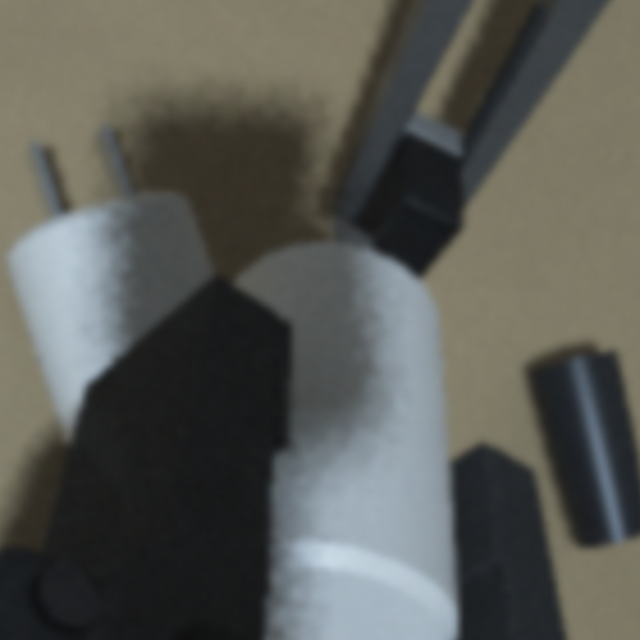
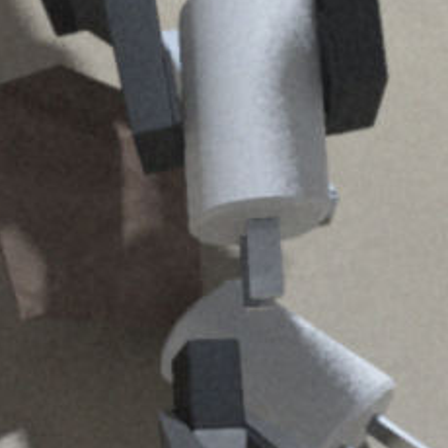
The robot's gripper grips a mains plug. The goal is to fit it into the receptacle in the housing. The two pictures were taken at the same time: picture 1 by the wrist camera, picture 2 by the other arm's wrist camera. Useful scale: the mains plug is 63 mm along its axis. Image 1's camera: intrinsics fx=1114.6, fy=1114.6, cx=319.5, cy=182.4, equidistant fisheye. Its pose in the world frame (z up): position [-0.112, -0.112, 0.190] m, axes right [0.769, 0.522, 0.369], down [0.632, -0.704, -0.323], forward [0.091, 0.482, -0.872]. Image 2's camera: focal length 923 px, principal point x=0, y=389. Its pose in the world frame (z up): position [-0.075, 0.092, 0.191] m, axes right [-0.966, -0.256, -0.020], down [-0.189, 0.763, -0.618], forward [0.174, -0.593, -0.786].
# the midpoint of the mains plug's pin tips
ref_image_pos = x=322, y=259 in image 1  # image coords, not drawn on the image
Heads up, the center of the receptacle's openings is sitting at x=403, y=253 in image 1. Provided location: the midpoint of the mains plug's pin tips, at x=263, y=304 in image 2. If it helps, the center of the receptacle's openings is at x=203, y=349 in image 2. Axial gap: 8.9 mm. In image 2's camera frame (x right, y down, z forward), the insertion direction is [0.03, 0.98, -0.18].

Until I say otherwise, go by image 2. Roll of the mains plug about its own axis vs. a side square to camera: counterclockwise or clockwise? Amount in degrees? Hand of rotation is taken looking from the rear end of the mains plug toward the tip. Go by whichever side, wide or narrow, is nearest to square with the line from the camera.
Counterclockwise, 8 degrees

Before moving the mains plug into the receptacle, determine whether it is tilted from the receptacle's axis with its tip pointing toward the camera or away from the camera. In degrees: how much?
Away, 5 degrees

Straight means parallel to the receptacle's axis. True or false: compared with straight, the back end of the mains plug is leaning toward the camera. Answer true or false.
true

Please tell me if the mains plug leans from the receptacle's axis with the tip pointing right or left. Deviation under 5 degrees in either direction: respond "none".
none

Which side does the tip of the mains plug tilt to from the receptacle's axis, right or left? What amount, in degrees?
Left, 1 degree

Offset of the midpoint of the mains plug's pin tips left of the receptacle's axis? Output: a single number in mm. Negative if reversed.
-12.3

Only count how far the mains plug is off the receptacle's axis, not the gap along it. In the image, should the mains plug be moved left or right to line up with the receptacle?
Left

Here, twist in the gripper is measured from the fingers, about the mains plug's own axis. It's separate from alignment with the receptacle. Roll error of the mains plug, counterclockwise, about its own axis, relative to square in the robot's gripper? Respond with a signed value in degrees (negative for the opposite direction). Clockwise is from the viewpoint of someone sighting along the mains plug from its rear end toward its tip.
6
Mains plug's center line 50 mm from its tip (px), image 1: x=303, y=551
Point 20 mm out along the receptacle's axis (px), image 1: x=399, y=352
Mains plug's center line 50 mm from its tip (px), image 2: x=247, y=66
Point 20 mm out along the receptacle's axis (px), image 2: x=196, y=253
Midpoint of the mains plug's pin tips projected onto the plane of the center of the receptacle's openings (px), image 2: x=266, y=347
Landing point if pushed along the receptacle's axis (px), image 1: x=327, y=218
